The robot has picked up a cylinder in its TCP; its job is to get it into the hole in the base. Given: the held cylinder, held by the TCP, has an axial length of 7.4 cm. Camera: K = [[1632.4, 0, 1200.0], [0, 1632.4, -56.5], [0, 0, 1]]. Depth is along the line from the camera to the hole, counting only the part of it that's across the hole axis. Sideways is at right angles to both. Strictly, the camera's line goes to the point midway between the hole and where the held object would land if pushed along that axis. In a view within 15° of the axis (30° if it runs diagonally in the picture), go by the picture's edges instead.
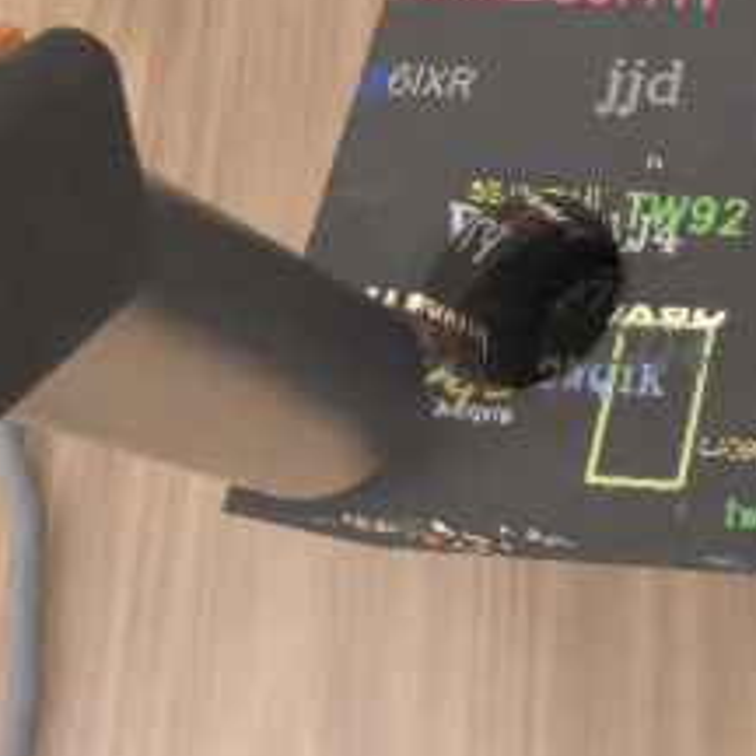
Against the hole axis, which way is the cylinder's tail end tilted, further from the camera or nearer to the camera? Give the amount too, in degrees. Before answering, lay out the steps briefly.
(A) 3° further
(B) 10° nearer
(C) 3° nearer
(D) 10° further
Tip at (335, 398)
20 mm back along its center line: (192, 339)
If it were straight, that would be at (176, 339)
The difference has a component of 13.2 px nearer to the camera
At about 13.6 px/mm, that's 13.2 / 13.6 = 1.0 mm
Its tail end leans asin(1.0 / 20) = 3° that way, so its tip points further from the camera
Answer: C
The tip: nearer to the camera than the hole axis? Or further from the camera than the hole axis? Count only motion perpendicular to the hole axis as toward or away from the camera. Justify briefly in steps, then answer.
Tip at (335, 398), hole at (516, 285)
Gap along the axis ≈ 2.9 mm
Pushed straight in, it lands at (354, 405)
Its miss has a component of 72.8 px further from the camera
Scale that way ≈ 11.59 px/mm
Offset = 72.8 / 11.59 = 6.3 mm
Answer: Further
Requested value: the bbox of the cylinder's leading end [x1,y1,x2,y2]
[258, 324, 411, 476]
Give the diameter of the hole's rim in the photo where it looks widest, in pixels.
220
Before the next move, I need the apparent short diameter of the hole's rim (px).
180
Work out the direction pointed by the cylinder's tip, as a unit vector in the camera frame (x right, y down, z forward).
[-0.02, 0.44, 0.90]
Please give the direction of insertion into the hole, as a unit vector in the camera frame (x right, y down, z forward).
[0.04, 0.44, 0.90]
